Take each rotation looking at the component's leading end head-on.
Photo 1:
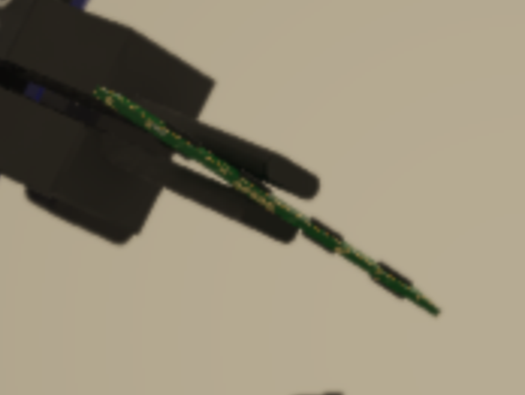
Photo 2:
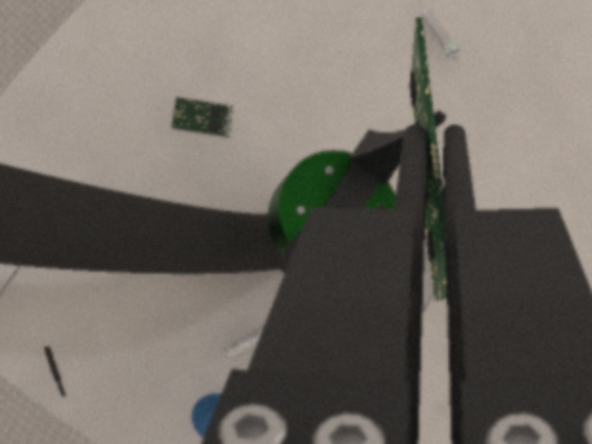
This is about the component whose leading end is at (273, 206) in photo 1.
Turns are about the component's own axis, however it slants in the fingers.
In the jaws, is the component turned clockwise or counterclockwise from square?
clockwise
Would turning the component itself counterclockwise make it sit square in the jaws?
yes
